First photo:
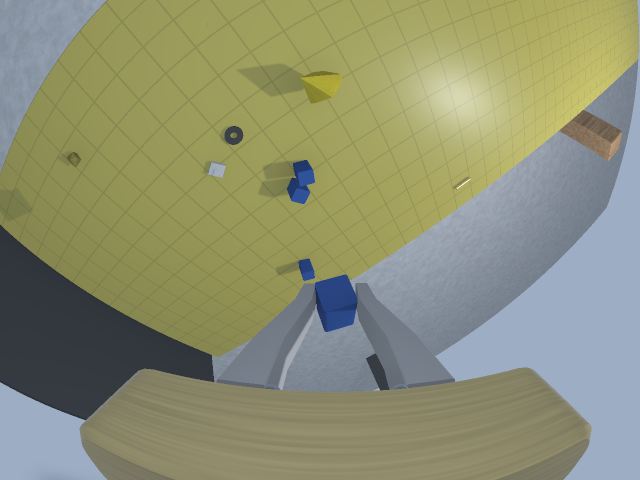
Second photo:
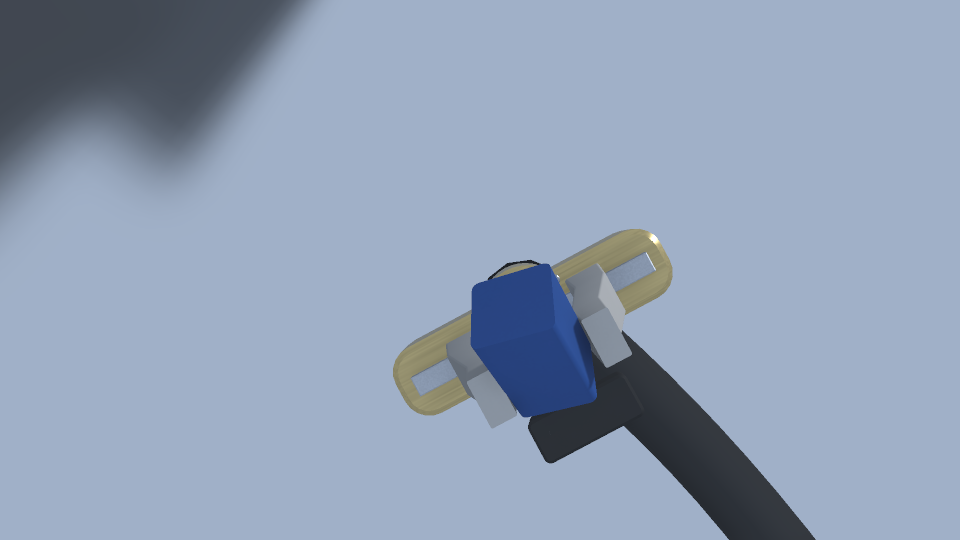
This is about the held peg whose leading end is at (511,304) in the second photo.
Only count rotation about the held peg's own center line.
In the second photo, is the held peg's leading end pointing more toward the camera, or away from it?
Toward
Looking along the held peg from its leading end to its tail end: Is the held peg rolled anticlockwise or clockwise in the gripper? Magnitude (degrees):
18.5° clockwise
